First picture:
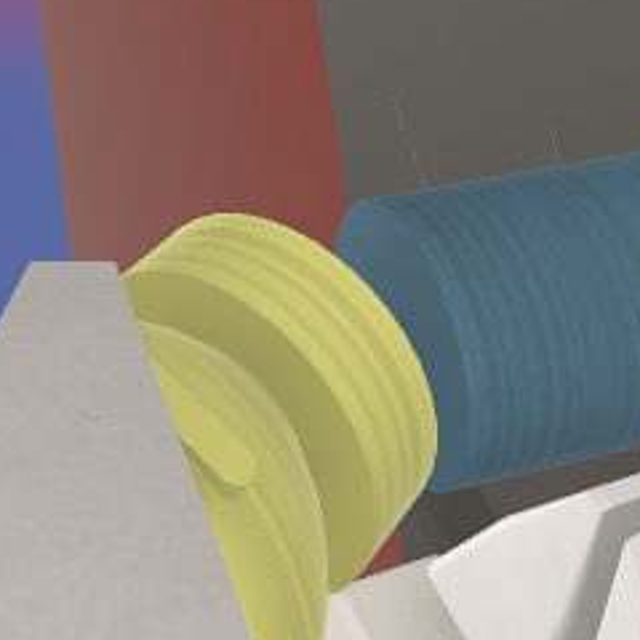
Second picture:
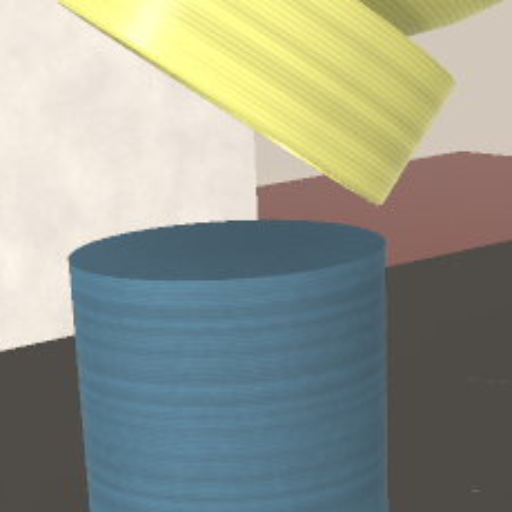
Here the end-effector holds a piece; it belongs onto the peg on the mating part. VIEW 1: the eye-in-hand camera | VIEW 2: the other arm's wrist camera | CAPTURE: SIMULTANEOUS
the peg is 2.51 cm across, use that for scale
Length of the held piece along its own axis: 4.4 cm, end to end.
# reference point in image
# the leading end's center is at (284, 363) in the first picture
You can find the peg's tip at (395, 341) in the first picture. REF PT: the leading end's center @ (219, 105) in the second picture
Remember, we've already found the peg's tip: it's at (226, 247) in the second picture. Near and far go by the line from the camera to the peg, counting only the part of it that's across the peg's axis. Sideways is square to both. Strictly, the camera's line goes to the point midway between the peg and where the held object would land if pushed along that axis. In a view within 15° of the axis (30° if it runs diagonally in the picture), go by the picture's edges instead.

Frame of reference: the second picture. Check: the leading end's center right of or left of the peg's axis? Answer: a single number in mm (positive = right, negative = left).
0
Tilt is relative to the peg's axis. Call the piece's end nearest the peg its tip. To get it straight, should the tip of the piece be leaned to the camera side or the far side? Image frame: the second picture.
Lean it 7° to the far side.
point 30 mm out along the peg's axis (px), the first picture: (75, 406)
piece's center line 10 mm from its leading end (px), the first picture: (220, 430)
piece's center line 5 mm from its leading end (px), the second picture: (253, 46)
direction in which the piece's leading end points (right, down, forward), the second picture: [-0.52, 0.81, 0.26]
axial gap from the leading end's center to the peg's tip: 11 mm
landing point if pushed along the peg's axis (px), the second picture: (226, 247)
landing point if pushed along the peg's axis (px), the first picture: (394, 341)
